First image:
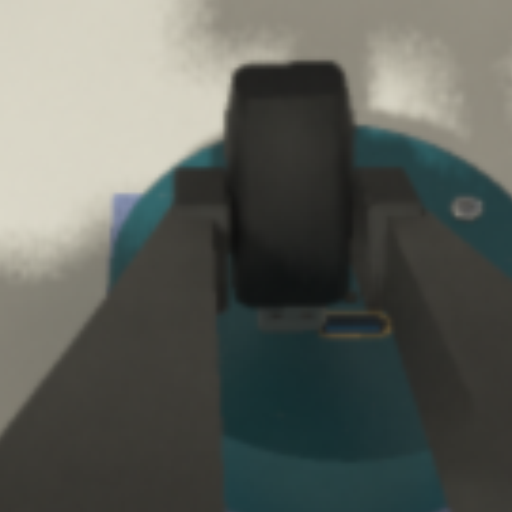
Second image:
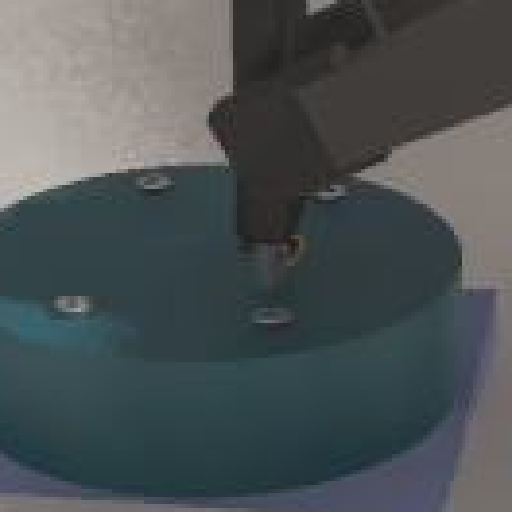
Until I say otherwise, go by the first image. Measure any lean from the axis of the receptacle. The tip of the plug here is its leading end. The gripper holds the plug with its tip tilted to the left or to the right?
The tip is tilted to the right.
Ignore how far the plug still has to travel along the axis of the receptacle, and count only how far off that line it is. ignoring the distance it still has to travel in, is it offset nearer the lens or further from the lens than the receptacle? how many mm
nearer the lens, 1 mm
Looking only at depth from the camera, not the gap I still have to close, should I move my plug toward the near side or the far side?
Toward the far side.
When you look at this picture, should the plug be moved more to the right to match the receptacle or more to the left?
right
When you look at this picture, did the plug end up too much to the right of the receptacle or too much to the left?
left
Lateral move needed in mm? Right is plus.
8 mm
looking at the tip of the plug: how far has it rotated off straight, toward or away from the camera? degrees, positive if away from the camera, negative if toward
+2°
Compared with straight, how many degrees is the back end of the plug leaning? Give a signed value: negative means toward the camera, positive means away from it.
-2°
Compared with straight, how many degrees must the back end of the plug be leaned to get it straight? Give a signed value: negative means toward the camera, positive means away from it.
+2°
